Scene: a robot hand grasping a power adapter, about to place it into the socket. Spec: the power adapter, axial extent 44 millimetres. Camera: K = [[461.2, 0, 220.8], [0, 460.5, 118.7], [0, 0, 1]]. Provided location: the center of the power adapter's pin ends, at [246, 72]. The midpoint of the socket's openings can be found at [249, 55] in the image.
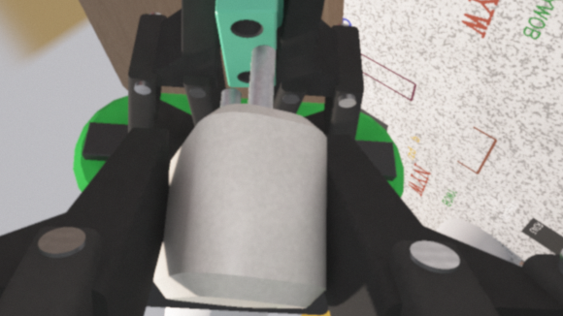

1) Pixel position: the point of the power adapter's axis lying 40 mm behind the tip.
[229, 277]
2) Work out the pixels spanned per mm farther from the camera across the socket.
2.5
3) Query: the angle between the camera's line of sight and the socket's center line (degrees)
60°
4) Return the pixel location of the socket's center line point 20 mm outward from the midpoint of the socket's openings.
[244, 150]
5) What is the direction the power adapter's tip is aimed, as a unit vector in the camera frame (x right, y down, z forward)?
[0.09, -0.91, 0.40]
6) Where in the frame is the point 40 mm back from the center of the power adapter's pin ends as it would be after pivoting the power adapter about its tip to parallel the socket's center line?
[236, 278]
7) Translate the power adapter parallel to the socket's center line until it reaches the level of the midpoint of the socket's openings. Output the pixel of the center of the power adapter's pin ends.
[246, 62]
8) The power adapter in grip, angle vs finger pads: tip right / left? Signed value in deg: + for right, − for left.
+3
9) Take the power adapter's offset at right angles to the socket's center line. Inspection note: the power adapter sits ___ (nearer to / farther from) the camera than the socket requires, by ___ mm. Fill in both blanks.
Farther from, 3.0 mm
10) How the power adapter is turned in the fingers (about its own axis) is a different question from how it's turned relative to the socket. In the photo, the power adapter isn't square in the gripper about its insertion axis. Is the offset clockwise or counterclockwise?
Clockwise
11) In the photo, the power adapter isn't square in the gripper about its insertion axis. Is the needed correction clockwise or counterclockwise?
Counterclockwise
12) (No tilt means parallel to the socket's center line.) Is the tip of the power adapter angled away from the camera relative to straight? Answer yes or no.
yes
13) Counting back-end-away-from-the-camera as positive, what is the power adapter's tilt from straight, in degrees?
-2 degrees
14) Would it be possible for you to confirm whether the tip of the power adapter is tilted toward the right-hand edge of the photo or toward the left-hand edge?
It is tilted toward the right-hand edge.
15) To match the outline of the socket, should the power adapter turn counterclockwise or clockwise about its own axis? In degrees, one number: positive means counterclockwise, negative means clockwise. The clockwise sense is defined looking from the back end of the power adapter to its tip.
+23
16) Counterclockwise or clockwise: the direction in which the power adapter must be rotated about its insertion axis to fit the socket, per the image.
counterclockwise
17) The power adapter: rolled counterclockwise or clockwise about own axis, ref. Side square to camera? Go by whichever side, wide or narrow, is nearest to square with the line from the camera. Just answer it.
clockwise
